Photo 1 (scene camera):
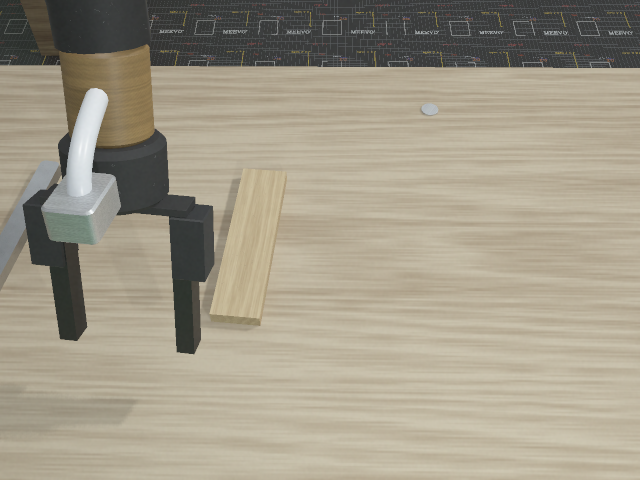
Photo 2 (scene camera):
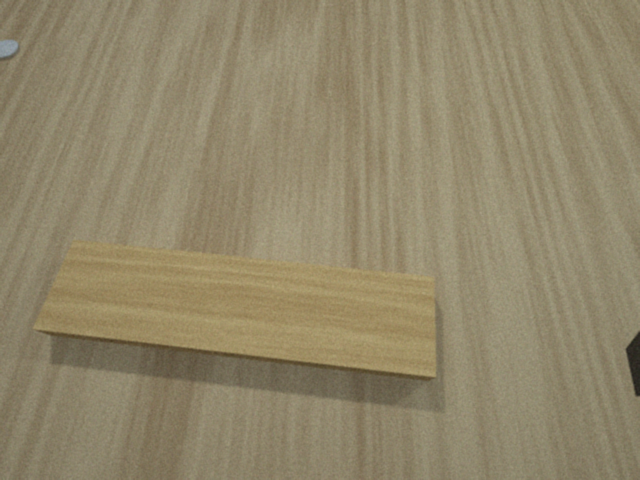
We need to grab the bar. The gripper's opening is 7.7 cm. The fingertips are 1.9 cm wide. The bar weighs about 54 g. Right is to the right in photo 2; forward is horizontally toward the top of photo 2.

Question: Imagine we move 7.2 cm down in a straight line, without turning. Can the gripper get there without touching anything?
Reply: No
